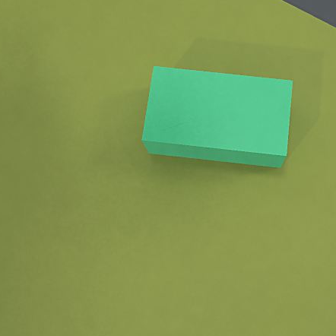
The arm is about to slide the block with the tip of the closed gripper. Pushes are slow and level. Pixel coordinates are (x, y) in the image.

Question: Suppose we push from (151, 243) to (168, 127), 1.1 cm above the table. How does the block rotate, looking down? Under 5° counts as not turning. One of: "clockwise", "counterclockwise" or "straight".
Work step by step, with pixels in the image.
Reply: In the image, it goes mostly up.
The center of mass is at (218, 118).
The push's line passes left of the center of mass.
Pushing up, left of the center of mass, turns it clockwise.
Answer: clockwise
